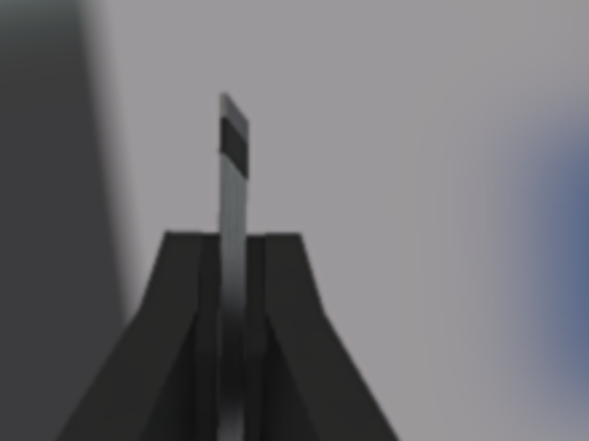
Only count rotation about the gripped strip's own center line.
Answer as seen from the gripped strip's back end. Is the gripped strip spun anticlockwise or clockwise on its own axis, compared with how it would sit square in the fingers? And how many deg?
anticlockwise, 24.0°
